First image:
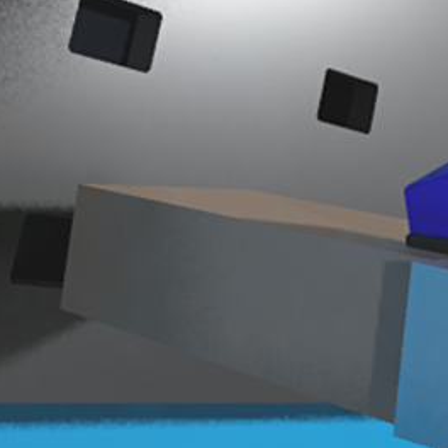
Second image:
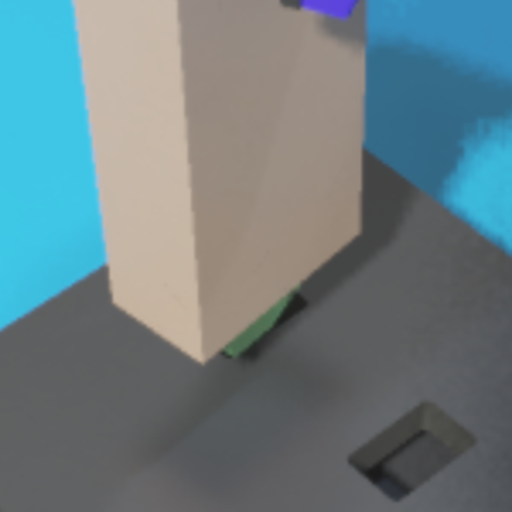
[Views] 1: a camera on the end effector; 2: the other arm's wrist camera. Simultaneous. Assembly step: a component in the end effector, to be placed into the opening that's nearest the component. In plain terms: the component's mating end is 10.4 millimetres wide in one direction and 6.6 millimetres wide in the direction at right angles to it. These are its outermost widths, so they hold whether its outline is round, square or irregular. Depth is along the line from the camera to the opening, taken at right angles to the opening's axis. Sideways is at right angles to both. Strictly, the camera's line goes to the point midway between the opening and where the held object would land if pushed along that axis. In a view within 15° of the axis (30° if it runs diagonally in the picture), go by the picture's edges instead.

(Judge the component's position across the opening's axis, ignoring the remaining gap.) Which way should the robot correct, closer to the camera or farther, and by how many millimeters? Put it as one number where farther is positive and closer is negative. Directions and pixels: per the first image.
-3 mm
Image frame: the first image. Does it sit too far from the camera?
Yes.
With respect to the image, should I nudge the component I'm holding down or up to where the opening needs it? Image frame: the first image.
down
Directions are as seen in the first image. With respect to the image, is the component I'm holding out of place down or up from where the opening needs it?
up
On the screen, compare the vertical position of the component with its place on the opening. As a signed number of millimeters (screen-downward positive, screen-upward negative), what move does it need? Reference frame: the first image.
+3 mm
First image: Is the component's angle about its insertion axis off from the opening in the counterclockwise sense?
Yes.
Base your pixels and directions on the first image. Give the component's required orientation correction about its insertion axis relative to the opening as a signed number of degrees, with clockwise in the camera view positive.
6°
